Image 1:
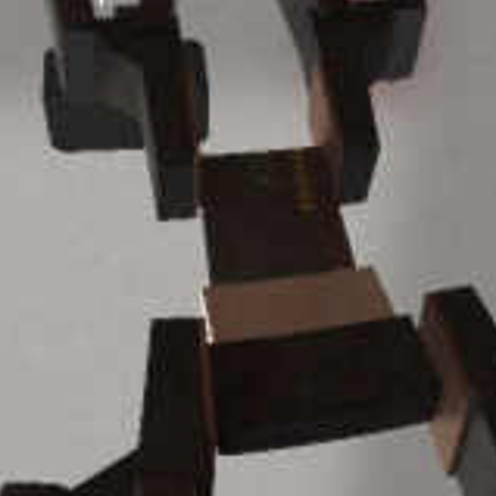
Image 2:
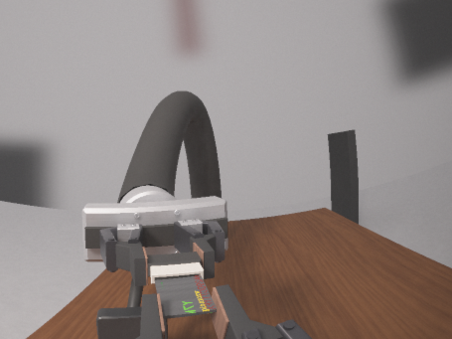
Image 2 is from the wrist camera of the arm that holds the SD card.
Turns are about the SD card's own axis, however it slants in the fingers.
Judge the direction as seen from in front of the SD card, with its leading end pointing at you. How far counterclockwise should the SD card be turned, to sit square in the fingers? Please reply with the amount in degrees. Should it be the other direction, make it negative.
0
